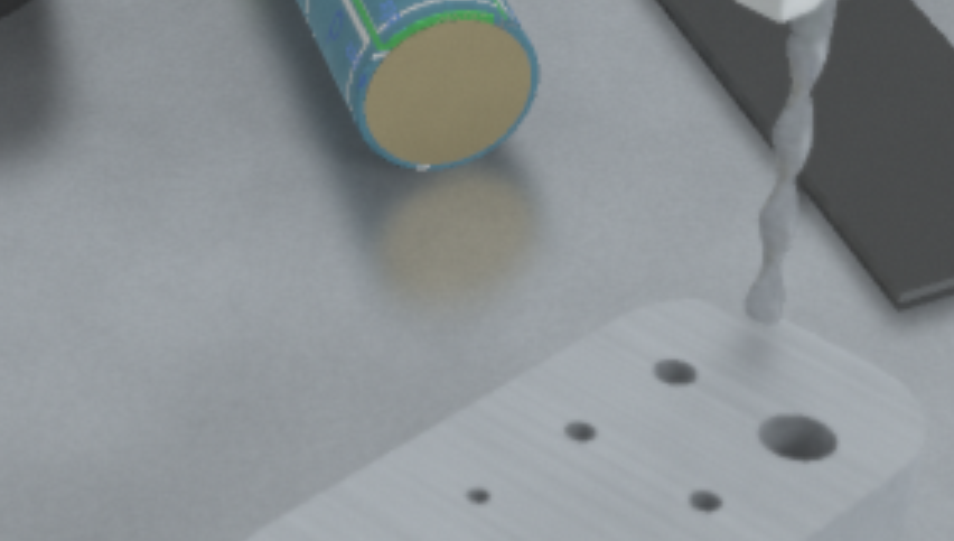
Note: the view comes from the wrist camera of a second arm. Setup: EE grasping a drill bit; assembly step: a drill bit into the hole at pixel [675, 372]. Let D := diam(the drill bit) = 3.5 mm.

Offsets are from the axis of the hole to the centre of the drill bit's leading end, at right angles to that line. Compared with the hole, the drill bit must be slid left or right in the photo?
Left

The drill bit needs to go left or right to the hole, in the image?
Left

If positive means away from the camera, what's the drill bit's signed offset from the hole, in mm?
+9.0 mm
